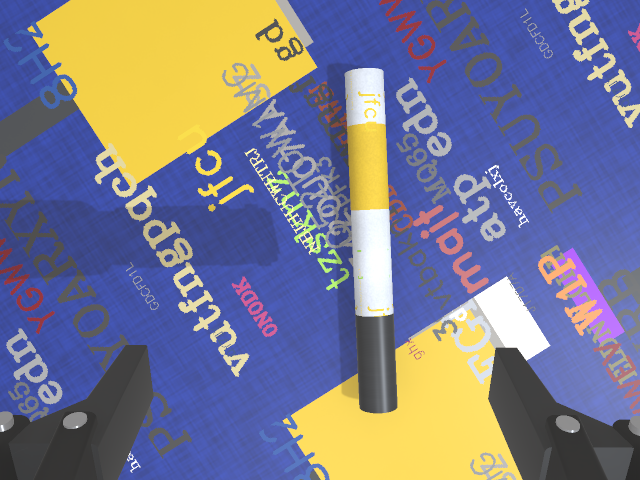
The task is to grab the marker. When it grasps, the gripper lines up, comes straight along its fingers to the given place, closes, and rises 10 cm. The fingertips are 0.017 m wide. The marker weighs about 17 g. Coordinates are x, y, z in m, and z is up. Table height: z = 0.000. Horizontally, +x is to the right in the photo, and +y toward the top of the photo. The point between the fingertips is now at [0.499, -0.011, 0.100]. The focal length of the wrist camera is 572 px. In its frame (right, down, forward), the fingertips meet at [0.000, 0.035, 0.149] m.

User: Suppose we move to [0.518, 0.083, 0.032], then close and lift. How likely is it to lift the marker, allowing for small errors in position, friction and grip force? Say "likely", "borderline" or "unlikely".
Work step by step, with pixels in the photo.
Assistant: Open fingertips: [252, 72] and [490, 74]
Their height above the table: 0.032 m
Way in: clear.
Between the pads: nothing. They close 0.013 m short of it.
Answer: unlikely

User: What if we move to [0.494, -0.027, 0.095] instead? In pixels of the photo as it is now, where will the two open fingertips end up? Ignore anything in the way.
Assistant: [140, 424] and [469, 426]

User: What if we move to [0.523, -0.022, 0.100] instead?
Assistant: [242, 412] and [582, 414]
